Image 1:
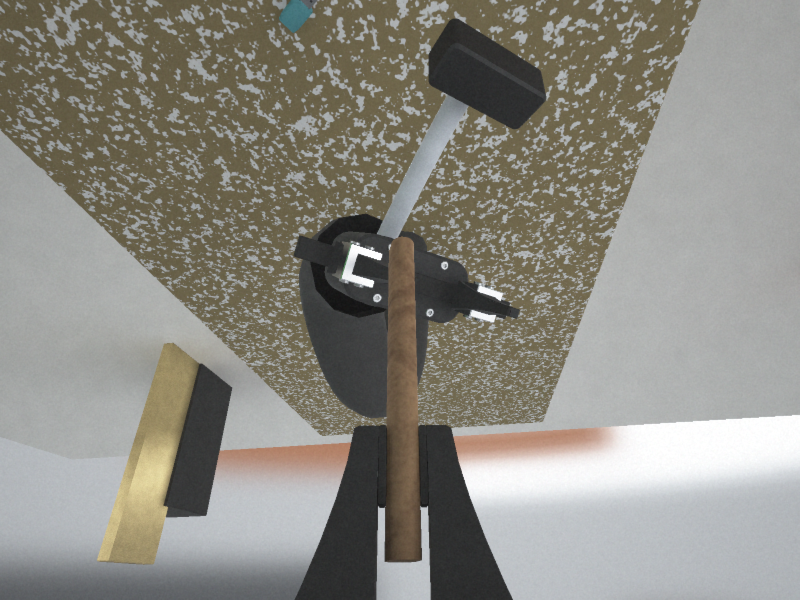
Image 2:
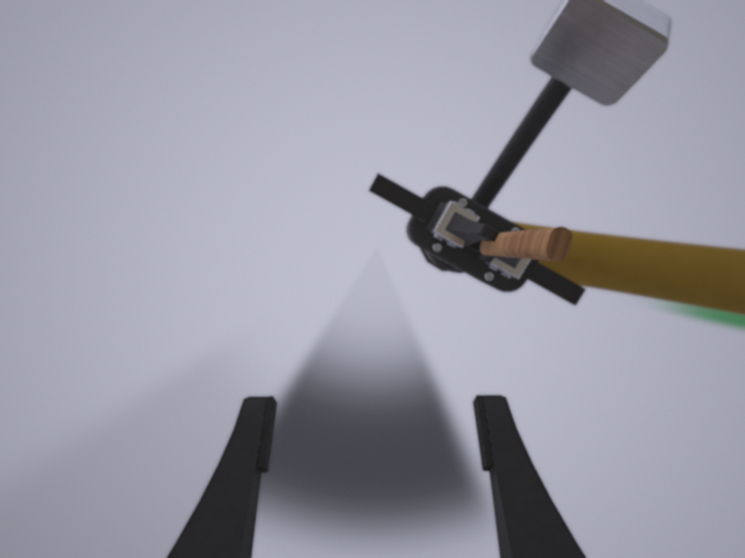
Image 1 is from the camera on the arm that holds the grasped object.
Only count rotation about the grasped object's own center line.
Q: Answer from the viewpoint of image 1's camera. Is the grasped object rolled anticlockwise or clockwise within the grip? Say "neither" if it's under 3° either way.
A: Clockwise

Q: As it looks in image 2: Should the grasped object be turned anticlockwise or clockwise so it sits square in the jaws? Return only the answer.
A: Clockwise

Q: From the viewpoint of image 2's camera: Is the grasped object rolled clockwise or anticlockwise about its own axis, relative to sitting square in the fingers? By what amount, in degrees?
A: Anticlockwise, 14°

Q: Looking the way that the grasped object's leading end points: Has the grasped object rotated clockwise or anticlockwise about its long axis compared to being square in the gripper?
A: Clockwise
